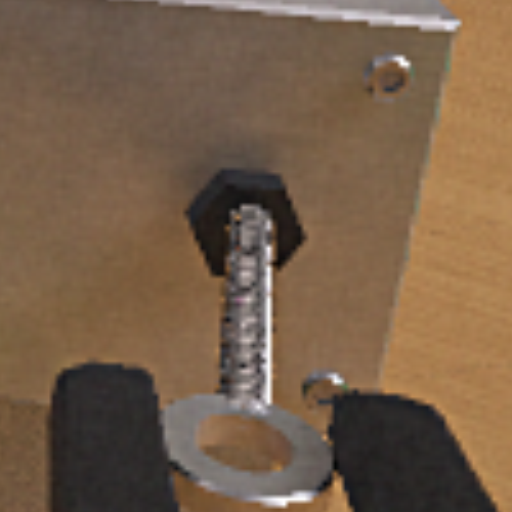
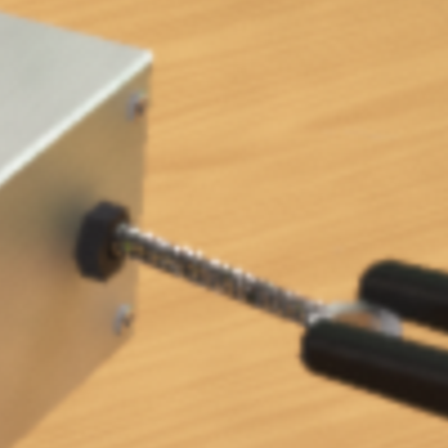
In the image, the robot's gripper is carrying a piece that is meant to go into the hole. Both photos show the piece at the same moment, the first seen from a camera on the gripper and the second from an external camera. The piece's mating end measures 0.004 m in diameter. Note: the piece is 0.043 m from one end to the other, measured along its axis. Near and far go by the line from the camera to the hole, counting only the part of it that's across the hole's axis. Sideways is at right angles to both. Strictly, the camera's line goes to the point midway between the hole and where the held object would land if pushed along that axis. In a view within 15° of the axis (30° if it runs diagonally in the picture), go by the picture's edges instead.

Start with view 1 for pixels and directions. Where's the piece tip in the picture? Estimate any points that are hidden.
(251, 224)
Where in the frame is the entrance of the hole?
(248, 233)
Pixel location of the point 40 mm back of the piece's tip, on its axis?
(240, 480)
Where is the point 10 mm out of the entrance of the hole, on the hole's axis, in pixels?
(266, 286)
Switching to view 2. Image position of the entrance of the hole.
(115, 245)
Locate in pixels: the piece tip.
(119, 238)
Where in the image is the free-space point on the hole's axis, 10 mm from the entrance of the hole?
(183, 264)
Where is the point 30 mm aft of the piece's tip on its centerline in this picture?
(306, 312)
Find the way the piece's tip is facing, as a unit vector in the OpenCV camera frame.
[-0.78, -0.38, 0.50]
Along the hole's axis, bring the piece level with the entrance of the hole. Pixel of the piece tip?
(116, 238)
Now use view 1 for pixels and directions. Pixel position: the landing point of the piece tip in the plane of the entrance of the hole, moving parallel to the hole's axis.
(250, 222)
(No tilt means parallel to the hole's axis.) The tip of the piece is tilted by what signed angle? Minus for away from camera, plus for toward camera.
-4°
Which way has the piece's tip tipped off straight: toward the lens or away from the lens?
Away from the lens, by 4°.
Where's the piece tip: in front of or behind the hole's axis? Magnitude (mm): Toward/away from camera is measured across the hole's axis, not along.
in front, 1 mm
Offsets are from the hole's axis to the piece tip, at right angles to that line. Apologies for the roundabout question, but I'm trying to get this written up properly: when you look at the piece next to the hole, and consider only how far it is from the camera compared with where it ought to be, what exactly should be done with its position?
Move it farther from the camera
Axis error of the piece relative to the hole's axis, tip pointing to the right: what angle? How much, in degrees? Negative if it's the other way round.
9
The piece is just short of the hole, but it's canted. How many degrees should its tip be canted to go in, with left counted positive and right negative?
+9°
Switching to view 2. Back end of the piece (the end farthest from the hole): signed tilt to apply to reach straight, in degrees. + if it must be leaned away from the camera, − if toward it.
9°
